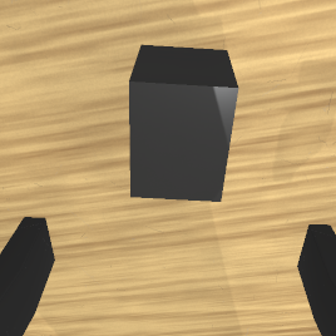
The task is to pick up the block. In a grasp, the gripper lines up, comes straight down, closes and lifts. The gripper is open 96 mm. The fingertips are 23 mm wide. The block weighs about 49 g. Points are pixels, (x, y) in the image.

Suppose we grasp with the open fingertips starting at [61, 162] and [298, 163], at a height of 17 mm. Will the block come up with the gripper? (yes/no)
yes
